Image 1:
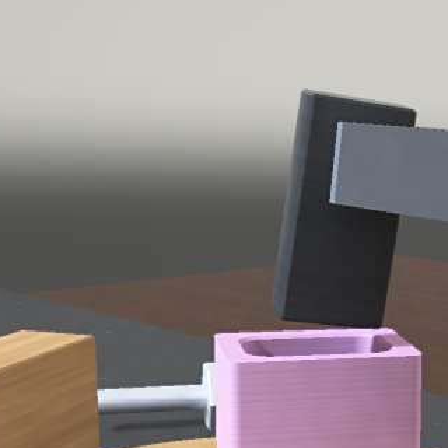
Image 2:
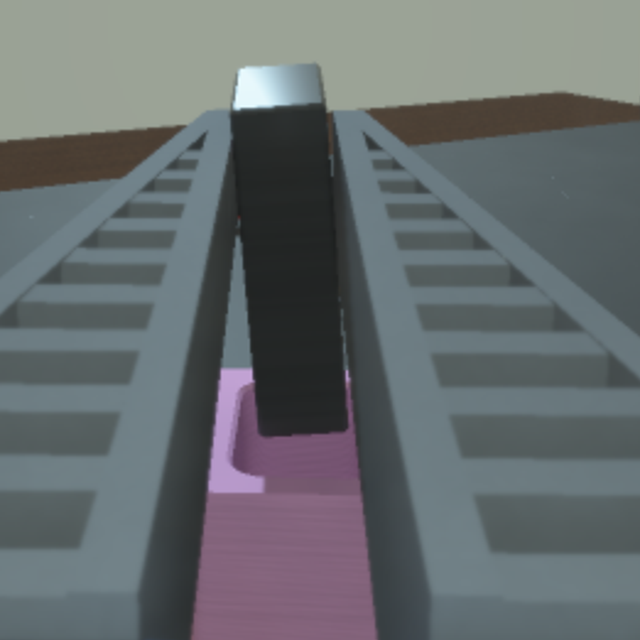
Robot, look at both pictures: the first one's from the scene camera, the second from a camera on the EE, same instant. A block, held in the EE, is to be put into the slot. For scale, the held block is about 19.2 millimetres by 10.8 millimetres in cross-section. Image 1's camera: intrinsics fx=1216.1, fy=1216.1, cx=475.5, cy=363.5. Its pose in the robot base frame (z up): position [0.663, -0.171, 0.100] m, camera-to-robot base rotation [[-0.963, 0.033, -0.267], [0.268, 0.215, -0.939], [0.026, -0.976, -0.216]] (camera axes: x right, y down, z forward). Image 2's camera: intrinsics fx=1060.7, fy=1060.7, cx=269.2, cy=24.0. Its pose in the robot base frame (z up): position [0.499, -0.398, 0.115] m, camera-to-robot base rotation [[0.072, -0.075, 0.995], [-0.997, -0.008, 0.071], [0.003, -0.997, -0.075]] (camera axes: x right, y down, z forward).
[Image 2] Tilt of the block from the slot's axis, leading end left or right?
Right

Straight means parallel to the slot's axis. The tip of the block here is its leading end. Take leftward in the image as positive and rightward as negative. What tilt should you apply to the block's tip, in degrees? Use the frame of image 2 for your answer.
4°

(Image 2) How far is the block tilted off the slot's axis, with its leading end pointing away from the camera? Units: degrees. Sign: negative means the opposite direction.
+8

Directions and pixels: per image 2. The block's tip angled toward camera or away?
away

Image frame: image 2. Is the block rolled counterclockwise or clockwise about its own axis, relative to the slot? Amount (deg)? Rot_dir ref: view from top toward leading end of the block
Counterclockwise, 1°

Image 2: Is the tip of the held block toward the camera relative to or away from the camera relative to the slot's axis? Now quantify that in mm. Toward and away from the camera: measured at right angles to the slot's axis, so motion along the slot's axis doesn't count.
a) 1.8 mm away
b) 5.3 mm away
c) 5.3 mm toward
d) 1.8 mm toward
d

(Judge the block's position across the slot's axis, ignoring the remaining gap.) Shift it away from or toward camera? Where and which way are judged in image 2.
Away

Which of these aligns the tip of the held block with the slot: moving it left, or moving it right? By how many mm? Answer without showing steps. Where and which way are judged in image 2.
Right, 0.6 mm
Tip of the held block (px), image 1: [325, 318]
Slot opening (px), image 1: [315, 344]
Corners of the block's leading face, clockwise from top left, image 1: [273, 307], [366, 316], [378, 329], [282, 320]
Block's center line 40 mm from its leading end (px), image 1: [358, 102]
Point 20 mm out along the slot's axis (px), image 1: [315, 237]
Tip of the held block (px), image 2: [302, 393]
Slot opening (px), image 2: [306, 424]
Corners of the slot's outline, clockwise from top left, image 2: [243, 380], [371, 383], [384, 477], [228, 473]
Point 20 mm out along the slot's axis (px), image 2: [307, 271]
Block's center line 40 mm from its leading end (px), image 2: [278, 88]
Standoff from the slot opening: 4.9 mm
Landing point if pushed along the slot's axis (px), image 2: [302, 430]
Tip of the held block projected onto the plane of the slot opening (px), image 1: [325, 344]
